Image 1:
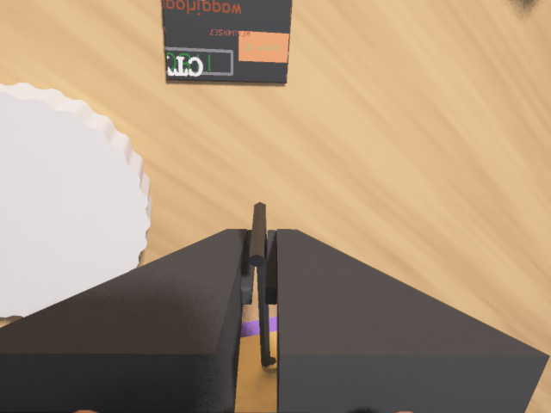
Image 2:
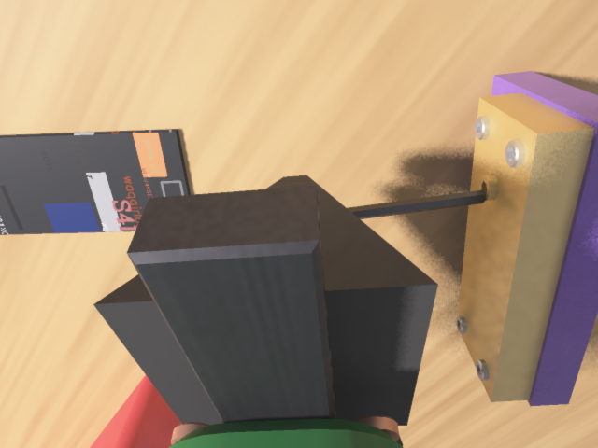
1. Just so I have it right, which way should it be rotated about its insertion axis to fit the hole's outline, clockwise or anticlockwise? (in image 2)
Anticlockwise
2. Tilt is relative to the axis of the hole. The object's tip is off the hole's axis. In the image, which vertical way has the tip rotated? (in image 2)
Up
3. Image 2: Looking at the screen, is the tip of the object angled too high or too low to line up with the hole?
Too high
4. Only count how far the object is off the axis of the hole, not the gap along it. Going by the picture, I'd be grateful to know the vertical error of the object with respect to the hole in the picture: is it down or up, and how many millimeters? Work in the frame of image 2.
Down, 1.9 mm
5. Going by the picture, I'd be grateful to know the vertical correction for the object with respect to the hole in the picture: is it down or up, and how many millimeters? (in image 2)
Up, 1.9 mm
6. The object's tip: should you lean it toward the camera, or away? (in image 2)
toward
